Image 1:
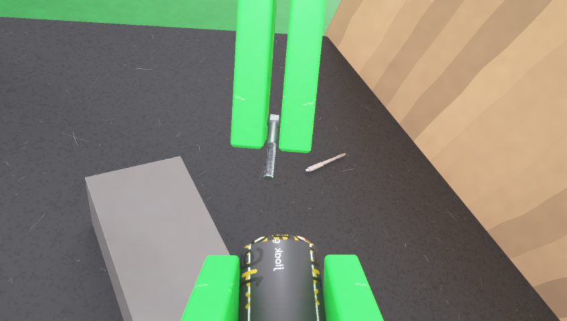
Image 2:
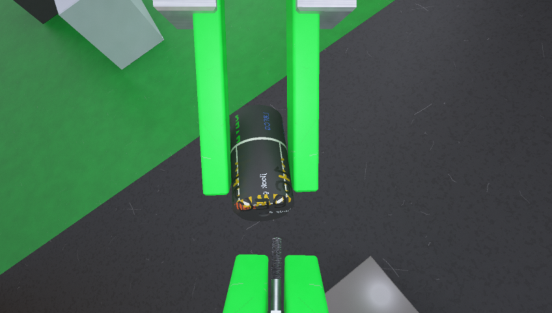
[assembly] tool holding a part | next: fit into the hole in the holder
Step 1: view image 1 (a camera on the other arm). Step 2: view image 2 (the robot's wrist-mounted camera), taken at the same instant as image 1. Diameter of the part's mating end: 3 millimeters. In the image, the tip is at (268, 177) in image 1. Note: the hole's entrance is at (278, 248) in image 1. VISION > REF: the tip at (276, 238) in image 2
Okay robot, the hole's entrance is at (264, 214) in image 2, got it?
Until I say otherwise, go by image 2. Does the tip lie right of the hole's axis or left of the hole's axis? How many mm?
3.4 mm right
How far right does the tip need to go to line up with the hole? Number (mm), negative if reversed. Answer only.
-3.4
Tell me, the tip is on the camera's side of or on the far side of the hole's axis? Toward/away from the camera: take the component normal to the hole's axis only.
camera's side
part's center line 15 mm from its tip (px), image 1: (272, 137)
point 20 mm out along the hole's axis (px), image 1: (276, 191)
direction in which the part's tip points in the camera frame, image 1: [-0.07, 0.82, -0.56]
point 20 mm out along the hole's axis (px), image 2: (269, 268)
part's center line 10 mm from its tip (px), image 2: (276, 272)
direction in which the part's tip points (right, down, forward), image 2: [0.01, -0.86, 0.51]
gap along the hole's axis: 14.9 mm
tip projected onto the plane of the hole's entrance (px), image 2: (271, 194)
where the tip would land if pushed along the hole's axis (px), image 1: (269, 226)
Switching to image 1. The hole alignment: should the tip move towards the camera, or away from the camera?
away
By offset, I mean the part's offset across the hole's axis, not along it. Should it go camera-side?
No.
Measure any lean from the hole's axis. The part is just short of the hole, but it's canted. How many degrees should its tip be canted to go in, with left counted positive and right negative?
-7°
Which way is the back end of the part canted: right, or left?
It's canted right.
